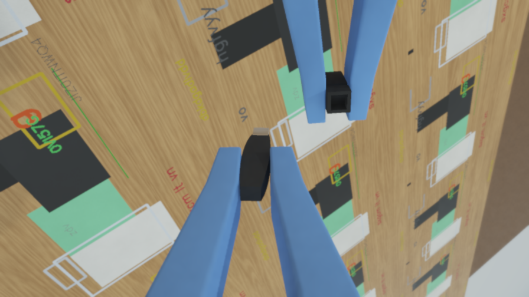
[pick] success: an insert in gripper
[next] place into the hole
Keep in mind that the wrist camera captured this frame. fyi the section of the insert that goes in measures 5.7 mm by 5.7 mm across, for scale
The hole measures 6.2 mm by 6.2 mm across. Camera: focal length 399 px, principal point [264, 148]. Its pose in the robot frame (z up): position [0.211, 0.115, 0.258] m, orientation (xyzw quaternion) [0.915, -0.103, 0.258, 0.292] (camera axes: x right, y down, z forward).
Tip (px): [261, 134]
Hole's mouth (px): [339, 102]
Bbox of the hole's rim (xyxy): [330, 94, 347, 110]
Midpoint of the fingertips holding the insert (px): [255, 165]
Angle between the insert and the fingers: 9.3°
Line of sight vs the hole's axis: 25.9°
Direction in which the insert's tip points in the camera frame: [0.06, -0.39, 0.92]
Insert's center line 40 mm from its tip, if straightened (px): [261, 197]
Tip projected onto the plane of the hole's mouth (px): [261, 130]
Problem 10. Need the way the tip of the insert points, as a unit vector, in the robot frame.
[0.56, -0.23, -0.80]
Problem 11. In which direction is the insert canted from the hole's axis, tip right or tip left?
Right
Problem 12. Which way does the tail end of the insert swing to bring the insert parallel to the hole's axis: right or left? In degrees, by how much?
Right, 2.2°
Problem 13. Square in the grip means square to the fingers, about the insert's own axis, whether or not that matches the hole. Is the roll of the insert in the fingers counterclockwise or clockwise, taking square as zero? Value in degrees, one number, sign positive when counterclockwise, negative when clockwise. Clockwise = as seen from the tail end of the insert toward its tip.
-0.2
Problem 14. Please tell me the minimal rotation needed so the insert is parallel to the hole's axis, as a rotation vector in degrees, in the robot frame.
[7, 4, 4]
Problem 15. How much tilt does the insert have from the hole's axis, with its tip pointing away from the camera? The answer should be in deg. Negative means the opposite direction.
7.9
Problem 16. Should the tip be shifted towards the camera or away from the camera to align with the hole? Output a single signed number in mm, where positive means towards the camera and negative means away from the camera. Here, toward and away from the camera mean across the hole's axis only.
5
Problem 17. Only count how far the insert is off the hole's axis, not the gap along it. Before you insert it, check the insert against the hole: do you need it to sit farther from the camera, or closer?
Closer
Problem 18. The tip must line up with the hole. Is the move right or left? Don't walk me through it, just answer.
Right
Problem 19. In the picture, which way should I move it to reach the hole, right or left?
right
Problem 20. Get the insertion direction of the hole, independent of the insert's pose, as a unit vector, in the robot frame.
[0.52, -0.10, -0.85]
